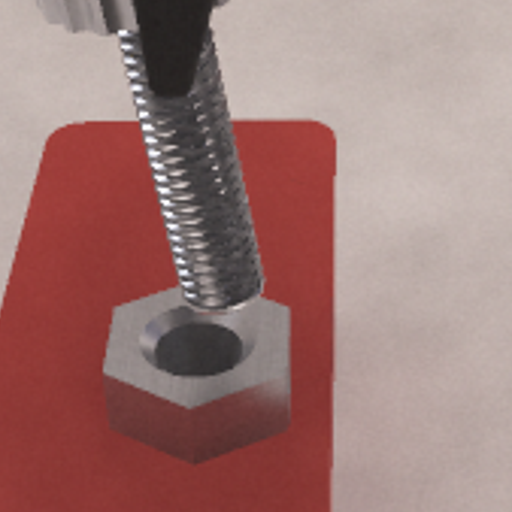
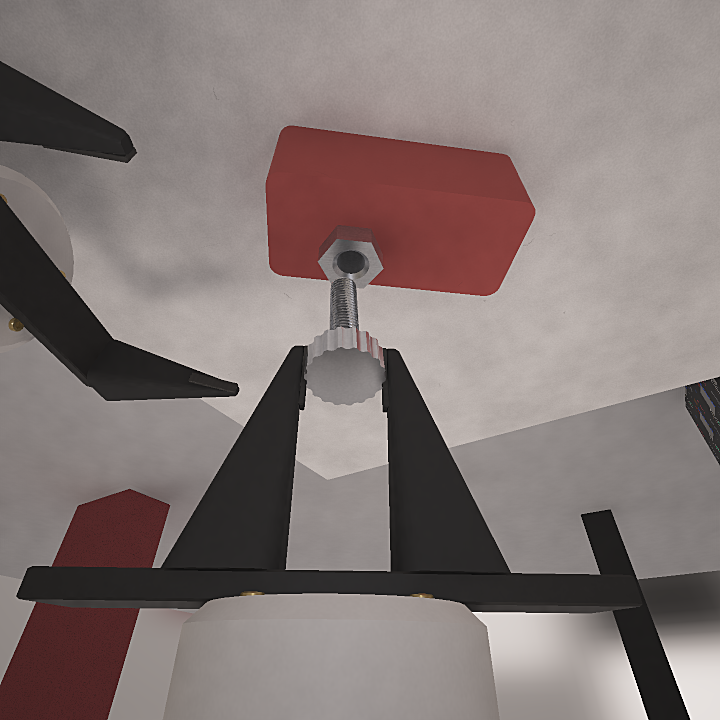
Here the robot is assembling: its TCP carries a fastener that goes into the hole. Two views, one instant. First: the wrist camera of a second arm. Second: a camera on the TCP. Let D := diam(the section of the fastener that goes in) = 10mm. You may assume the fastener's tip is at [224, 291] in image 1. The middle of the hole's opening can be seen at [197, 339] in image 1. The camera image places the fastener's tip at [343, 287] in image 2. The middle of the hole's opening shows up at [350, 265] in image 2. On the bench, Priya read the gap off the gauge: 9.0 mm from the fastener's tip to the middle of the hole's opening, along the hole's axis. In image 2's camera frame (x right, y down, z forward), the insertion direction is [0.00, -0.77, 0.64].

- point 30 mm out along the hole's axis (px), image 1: [182, 126]
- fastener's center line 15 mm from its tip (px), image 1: [199, 183]
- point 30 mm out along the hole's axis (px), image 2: [349, 320]
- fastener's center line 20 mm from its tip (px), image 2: [344, 319]
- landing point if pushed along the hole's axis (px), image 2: [344, 272]
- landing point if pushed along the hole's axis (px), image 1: [227, 351]

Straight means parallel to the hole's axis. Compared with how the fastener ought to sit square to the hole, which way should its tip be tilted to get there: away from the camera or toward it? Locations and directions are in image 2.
Toward it

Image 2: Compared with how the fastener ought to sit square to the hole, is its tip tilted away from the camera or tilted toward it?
Away from the camera

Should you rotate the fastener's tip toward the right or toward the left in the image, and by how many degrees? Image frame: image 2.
Toward the right, 2°

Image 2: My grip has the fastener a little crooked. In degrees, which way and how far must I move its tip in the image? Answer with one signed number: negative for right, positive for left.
-2°

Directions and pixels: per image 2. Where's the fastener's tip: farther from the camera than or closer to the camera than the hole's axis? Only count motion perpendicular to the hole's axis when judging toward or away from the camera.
farther

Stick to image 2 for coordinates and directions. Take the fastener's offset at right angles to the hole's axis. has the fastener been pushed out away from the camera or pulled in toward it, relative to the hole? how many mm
pushed out away from the camera, 3.6 mm

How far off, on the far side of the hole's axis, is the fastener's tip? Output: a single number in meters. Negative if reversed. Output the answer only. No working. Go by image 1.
-0.0026

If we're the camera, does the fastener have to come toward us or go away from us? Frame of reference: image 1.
away from us
